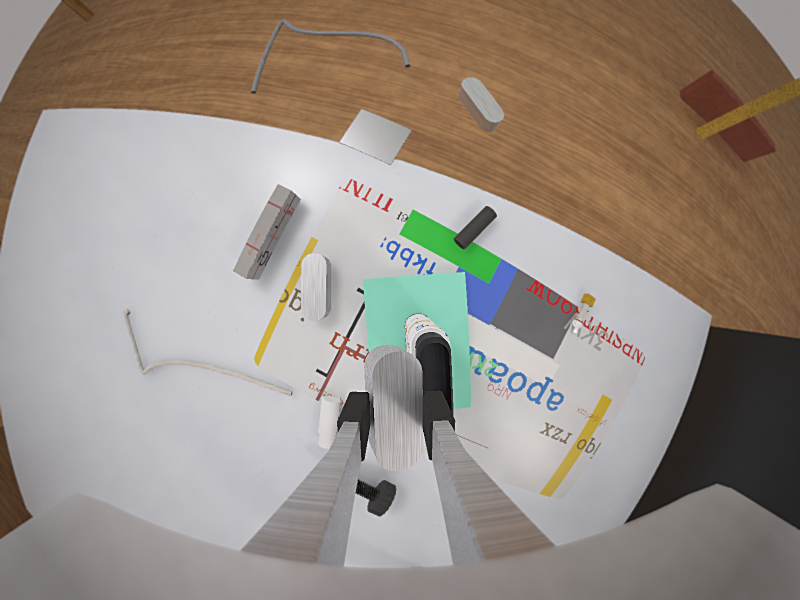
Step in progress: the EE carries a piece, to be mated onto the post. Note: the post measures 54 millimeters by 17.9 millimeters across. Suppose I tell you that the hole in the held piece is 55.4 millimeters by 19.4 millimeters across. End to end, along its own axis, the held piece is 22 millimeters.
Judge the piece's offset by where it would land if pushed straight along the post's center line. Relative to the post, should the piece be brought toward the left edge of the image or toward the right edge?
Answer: It should be brought toward the right edge.
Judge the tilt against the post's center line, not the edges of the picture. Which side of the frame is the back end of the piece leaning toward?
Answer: Right
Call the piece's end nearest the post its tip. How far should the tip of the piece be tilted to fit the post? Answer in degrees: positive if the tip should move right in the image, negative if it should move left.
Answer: +15°
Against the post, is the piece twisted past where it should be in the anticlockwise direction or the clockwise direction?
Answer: clockwise
